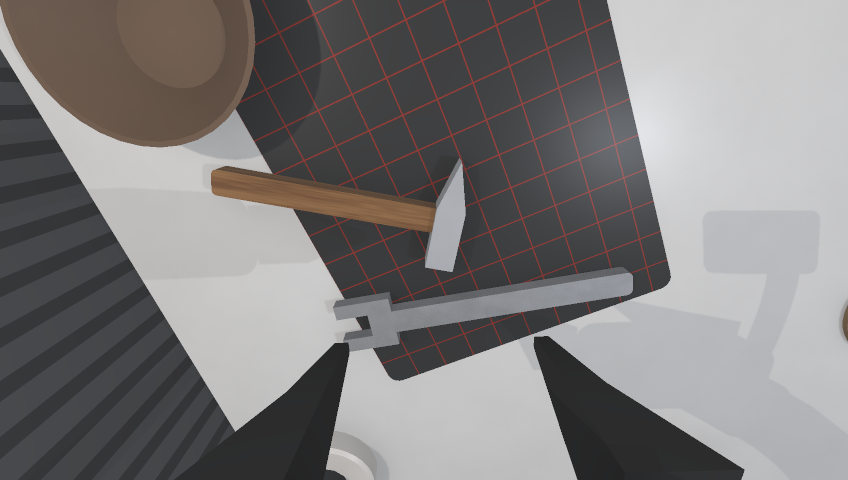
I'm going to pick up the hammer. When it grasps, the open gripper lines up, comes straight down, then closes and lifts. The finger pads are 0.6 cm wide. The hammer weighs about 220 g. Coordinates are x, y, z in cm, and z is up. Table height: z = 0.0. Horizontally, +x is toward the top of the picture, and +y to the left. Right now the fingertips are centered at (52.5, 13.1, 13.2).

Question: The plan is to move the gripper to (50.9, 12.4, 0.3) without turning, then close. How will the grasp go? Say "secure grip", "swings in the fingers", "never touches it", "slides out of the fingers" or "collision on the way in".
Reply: secure grip

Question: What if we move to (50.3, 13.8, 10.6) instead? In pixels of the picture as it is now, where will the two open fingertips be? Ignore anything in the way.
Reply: (347, 353) and (503, 348)

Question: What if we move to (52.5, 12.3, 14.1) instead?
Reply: (363, 360) and (558, 354)

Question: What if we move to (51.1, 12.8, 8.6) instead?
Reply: (370, 318) and (514, 314)

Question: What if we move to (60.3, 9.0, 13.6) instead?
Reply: (446, 171) and (674, 162)
